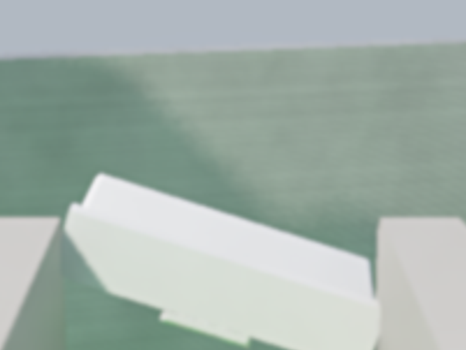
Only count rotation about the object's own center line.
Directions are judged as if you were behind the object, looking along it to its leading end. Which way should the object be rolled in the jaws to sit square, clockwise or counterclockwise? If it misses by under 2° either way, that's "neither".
counterclockwise

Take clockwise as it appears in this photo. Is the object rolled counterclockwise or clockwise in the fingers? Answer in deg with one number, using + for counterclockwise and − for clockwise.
-18

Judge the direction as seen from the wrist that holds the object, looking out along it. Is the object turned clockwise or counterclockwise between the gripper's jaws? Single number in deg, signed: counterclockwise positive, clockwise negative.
-18

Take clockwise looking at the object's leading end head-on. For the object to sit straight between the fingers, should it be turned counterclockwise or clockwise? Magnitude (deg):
clockwise, 18°
